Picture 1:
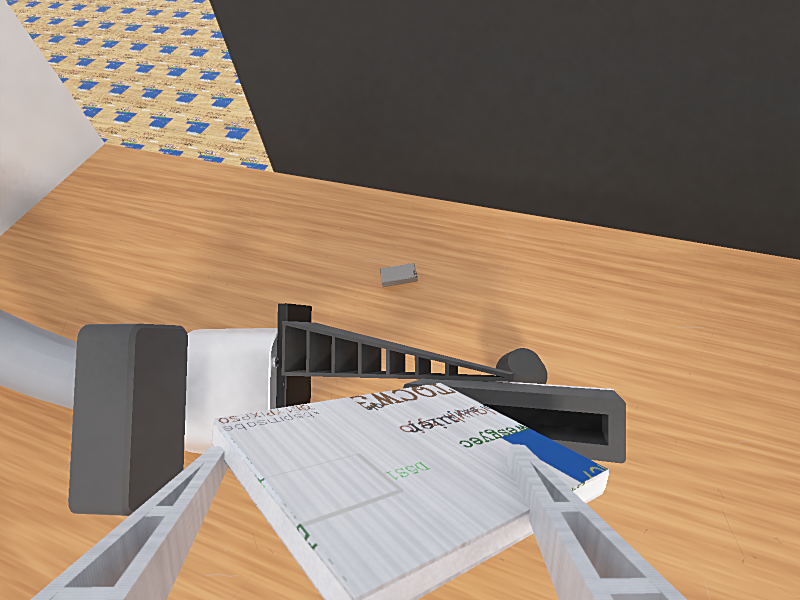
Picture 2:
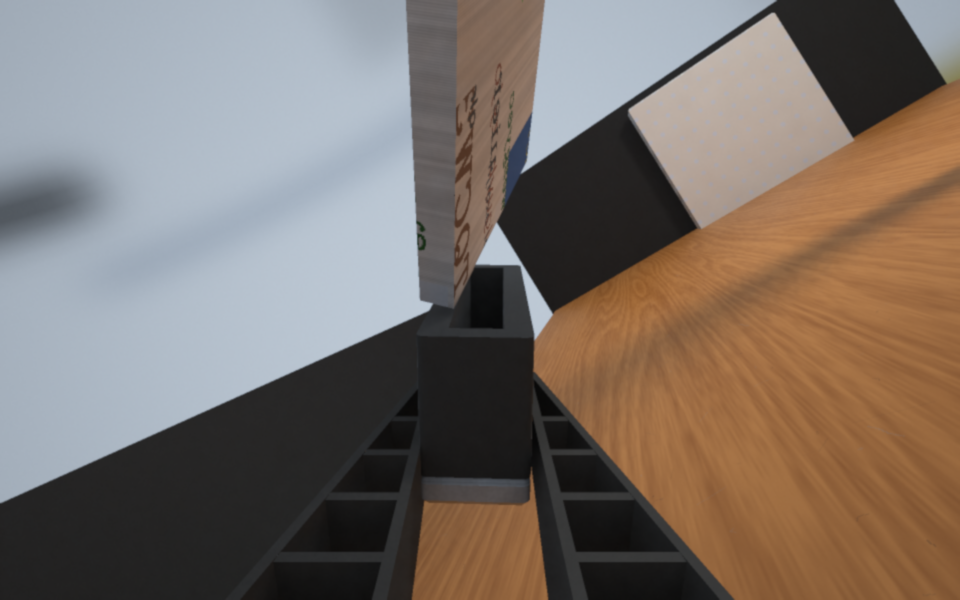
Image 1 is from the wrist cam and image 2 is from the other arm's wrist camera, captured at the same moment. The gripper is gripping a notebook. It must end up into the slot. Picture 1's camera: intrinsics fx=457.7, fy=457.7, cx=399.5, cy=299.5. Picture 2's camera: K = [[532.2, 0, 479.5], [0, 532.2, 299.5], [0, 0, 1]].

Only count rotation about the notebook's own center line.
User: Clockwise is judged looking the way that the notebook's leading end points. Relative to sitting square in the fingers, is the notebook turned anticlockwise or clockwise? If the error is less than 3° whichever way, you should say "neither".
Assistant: Clockwise
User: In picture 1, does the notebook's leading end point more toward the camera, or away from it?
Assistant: Away
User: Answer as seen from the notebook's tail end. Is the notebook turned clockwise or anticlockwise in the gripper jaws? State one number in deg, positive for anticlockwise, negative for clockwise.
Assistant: -13
